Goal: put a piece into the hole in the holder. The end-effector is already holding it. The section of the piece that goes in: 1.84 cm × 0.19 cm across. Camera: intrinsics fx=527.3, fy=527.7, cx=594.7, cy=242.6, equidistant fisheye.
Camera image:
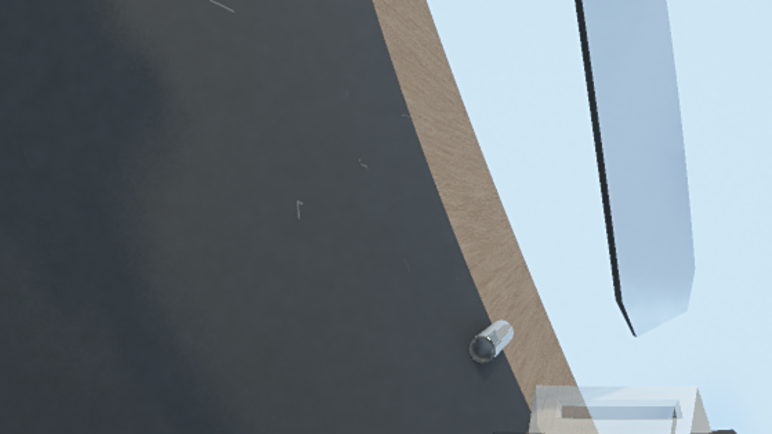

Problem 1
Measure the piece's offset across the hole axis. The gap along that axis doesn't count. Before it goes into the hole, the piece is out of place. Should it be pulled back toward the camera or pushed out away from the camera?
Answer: Pulled back
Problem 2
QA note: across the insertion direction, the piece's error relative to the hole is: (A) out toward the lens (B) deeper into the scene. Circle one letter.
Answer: B
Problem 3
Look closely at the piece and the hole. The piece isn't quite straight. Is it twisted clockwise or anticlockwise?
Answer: anticlockwise
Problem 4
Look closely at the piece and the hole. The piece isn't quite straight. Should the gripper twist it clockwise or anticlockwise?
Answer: clockwise
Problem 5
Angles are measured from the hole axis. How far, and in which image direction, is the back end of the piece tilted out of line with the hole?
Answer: 9° to the left
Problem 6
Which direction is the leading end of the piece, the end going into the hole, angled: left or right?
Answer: right
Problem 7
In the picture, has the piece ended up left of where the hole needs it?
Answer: No
